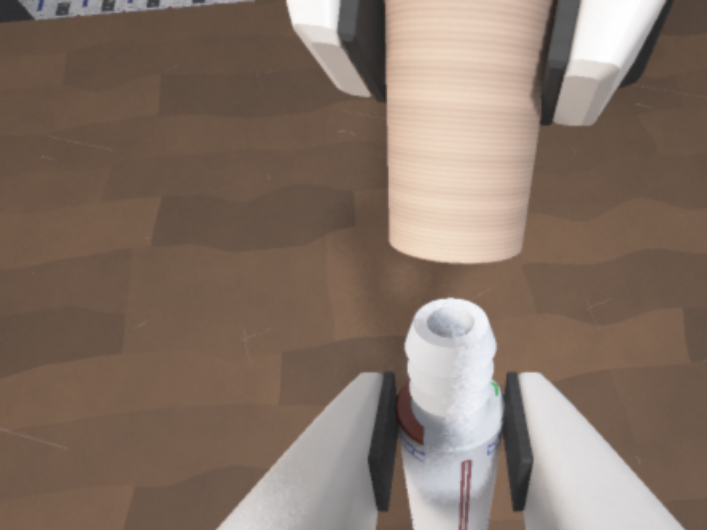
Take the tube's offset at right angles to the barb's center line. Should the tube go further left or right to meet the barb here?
left
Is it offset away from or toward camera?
Away
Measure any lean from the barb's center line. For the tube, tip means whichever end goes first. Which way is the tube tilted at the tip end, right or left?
Left
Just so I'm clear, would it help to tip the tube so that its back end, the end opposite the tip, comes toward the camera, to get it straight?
Yes
